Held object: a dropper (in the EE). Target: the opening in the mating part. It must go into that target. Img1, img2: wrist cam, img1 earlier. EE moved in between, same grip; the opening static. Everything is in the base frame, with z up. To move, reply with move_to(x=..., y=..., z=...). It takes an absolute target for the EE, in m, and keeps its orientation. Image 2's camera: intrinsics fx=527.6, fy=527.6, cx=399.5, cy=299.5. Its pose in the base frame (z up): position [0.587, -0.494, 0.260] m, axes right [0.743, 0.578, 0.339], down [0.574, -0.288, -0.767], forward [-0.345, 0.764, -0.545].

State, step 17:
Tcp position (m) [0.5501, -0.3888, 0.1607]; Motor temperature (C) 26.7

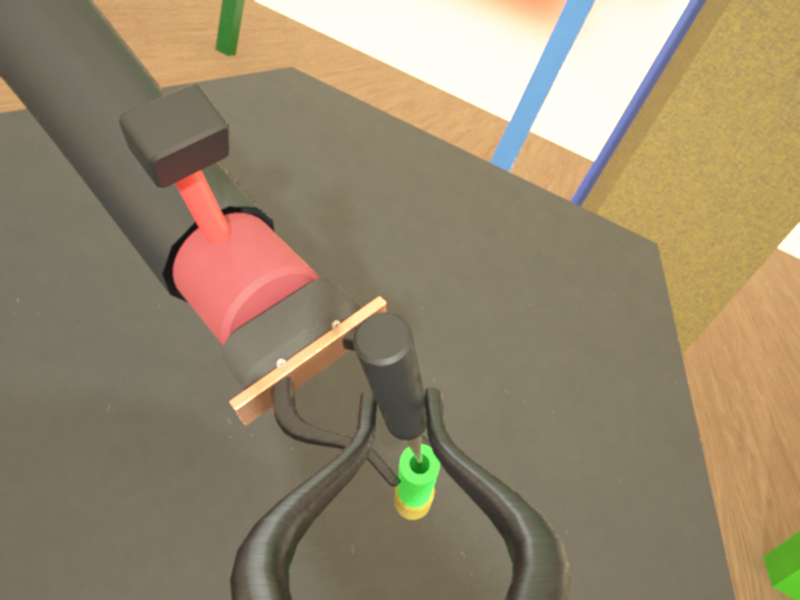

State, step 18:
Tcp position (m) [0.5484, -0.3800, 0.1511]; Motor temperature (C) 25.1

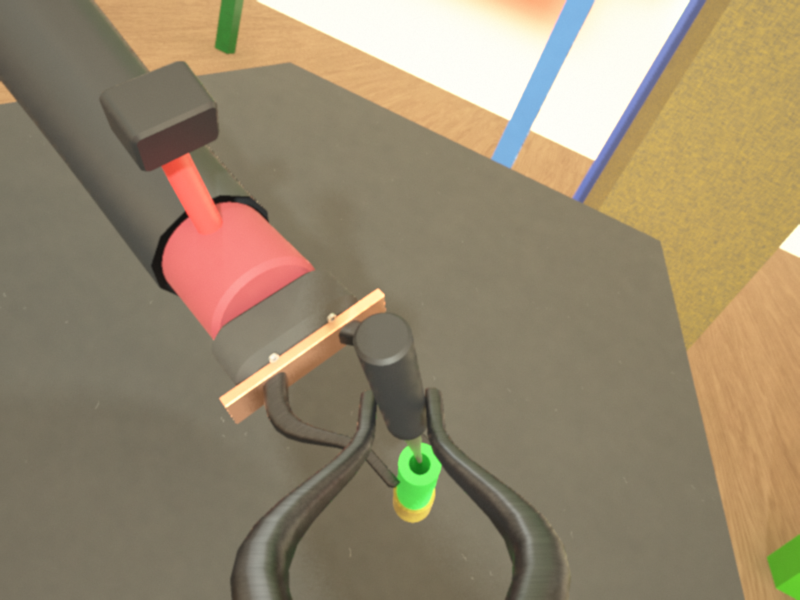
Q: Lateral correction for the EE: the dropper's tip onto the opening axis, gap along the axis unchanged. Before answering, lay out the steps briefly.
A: Now at [0.5484, -0.3800, 0.1511]
Move by [0.0002, 0.0001, 0.0001]
x: 0.5484 + 0.0002 = 0.5486
y: -0.3800 + 0.0001 = -0.3799
z: 0.1511 + 0.0001 = 0.1512
Answer: move_to(x=0.5486, y=-0.3799, z=0.1512)
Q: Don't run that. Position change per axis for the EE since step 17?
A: [-0.0017, 0.0088, -0.0096]
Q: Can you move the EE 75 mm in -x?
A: move_to(x=0.4734, y=-0.3800, z=0.1511)
